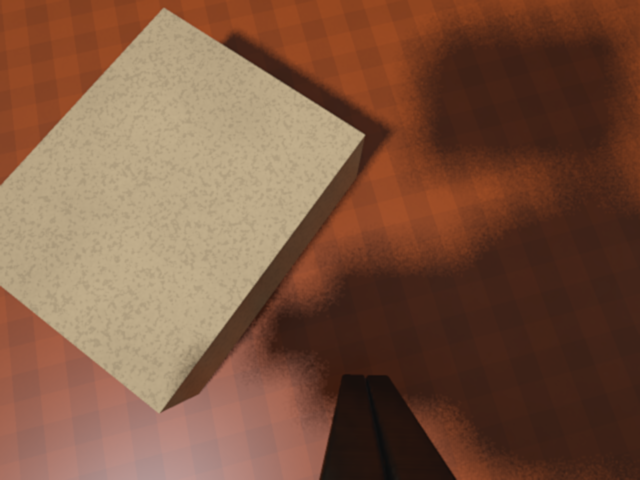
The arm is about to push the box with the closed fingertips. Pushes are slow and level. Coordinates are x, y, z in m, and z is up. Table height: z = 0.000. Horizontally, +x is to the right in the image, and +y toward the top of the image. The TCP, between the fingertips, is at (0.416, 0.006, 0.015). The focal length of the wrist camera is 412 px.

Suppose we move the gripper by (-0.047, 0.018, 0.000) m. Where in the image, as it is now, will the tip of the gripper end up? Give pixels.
(174, 314)

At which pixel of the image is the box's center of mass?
(181, 205)

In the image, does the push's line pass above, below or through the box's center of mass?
Below it

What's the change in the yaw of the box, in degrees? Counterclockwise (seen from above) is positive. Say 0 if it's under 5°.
-19

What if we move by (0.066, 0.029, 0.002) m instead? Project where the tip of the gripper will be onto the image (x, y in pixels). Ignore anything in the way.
(624, 270)
